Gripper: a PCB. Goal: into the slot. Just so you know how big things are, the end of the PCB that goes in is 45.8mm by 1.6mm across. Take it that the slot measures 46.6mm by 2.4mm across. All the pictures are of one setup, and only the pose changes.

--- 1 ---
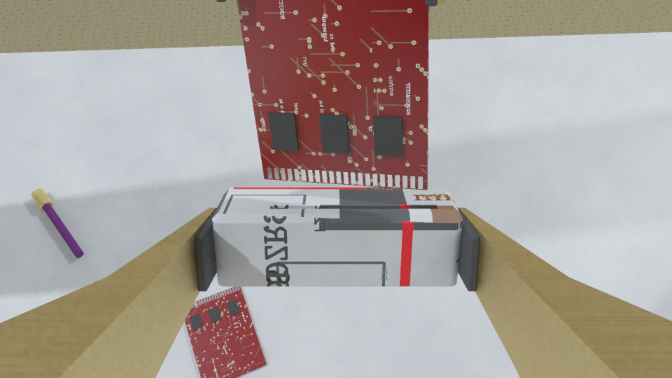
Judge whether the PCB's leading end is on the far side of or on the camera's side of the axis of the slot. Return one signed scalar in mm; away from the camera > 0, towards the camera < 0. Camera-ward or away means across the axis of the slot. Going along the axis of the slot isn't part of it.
-1.2
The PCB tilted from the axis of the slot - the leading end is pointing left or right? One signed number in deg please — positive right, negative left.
+4
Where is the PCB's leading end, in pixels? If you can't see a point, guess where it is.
[343, 183]

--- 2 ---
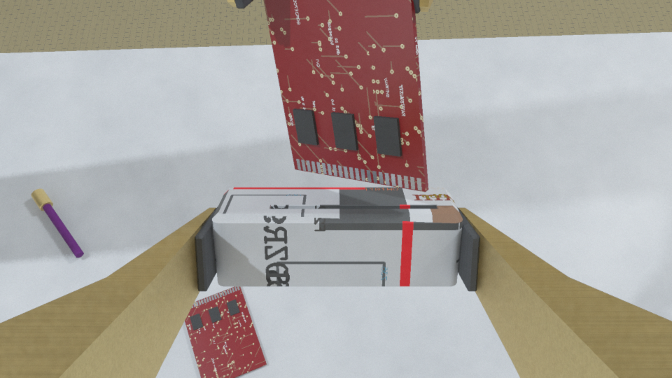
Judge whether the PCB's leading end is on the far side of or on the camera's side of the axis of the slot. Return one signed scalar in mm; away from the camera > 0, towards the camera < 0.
+8.2
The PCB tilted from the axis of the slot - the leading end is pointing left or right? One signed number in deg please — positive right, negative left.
+8
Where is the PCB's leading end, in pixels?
[356, 179]

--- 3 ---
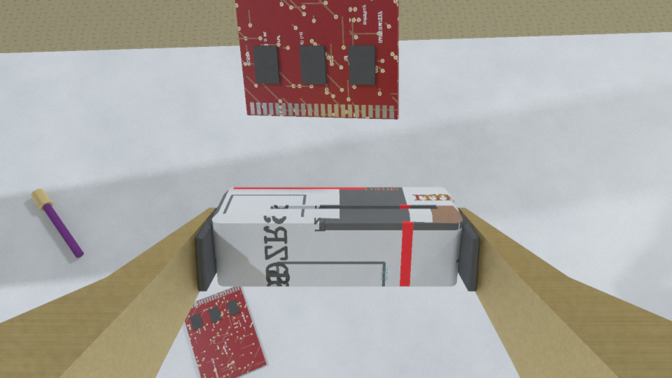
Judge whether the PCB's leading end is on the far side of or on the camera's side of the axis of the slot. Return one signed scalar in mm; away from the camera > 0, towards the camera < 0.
+15.7
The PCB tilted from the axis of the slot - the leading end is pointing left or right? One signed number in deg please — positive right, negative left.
+2
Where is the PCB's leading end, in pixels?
[320, 116]

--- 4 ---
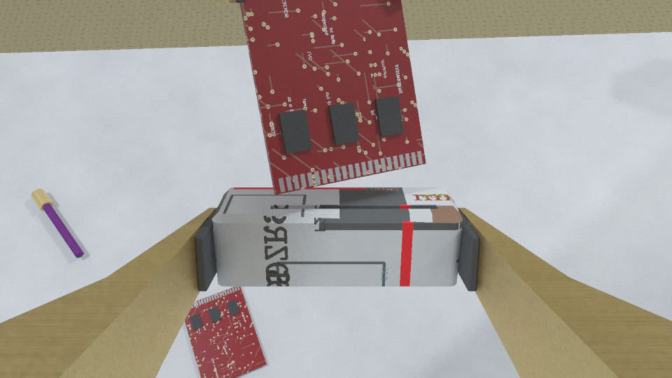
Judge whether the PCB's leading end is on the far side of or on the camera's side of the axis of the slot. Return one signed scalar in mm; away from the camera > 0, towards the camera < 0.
+0.1
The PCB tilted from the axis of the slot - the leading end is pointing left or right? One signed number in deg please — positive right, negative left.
+10
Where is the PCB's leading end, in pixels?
[354, 178]

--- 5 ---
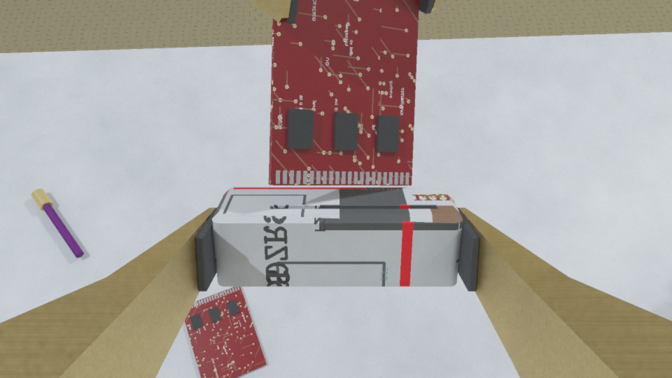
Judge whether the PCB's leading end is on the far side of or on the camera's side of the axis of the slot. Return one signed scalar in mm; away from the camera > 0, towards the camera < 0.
+5.0
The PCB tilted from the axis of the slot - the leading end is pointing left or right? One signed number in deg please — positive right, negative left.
-1
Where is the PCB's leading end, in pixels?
[344, 185]

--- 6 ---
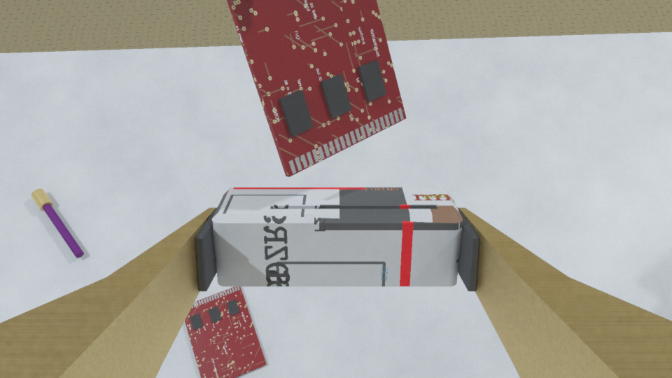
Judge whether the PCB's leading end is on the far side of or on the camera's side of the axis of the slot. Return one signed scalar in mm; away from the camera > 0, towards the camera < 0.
+11.8
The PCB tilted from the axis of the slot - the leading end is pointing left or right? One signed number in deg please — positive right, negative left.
+16
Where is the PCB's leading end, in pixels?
[350, 145]

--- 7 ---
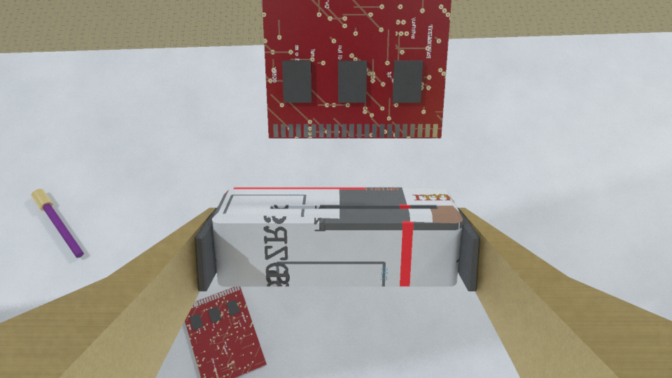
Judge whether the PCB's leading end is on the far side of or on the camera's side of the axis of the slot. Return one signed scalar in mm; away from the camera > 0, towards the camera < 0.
0.0
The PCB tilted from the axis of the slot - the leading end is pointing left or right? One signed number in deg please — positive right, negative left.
0
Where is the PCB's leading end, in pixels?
[354, 137]

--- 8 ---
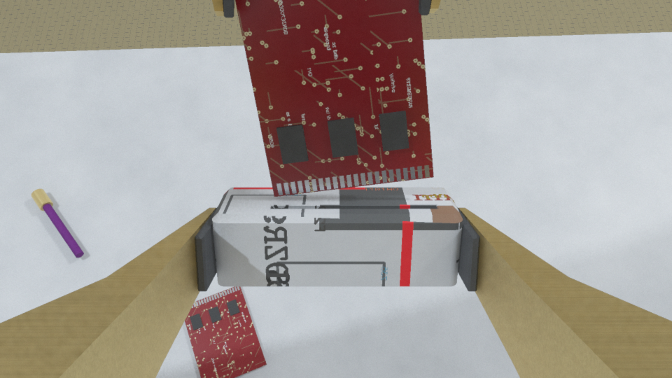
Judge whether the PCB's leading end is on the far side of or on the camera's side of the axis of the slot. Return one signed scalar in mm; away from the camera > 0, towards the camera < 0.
+5.4
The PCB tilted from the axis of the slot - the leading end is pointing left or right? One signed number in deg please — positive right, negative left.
+8
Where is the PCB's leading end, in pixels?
[353, 186]
